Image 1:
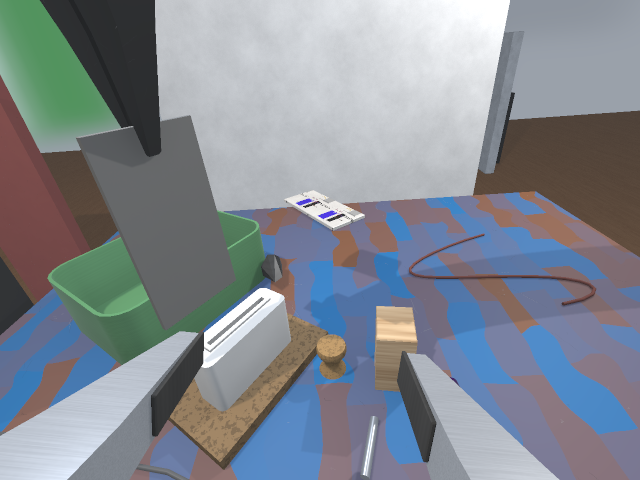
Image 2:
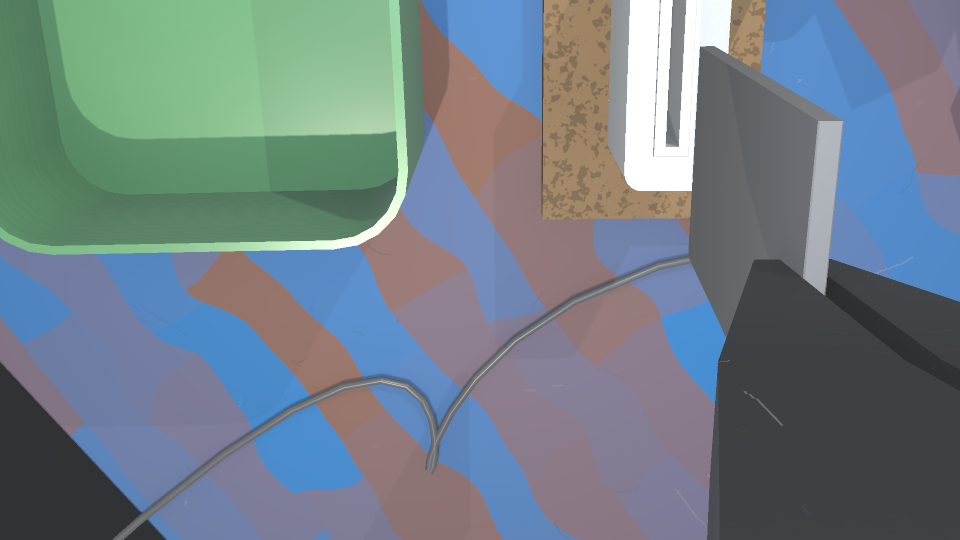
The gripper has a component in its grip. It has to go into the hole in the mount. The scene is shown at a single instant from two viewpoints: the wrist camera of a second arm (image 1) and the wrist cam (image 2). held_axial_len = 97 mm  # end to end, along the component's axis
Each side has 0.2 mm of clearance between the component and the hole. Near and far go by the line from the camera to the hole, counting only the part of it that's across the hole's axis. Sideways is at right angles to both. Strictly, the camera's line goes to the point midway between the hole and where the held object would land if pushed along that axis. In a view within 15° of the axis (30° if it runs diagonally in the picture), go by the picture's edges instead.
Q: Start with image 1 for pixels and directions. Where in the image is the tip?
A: x=202, y=302
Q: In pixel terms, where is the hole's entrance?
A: x=237, y=319
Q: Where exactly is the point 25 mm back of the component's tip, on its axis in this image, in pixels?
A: x=189, y=265
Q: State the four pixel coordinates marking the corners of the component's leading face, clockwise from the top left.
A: x=162, y=328, x=232, y=278, x=236, y=280, x=166, y=330
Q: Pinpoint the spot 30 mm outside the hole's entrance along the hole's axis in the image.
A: x=228, y=283
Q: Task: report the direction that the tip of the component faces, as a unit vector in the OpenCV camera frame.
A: [0.10, 0.87, 0.48]
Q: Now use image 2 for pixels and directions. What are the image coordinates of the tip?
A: x=700, y=154
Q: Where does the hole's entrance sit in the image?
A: x=676, y=51
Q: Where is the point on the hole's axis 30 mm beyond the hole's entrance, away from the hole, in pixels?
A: x=700, y=65
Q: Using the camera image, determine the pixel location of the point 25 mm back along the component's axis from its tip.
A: x=719, y=179
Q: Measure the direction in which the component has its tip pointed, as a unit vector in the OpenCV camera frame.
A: [0.06, -0.32, 0.95]
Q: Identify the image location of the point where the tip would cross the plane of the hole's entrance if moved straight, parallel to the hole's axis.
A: x=677, y=129
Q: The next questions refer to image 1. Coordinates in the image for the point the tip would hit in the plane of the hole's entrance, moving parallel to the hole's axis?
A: x=215, y=339
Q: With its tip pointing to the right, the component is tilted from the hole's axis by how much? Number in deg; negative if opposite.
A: 1
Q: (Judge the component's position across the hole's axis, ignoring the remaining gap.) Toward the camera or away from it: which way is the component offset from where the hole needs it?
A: Toward
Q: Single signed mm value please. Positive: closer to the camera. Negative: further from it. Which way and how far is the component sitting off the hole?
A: 11.1
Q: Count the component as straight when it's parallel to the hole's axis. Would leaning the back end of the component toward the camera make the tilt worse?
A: No
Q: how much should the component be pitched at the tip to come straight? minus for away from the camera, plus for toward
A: -2°
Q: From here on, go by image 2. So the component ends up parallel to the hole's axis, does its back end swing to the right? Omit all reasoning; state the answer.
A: Yes
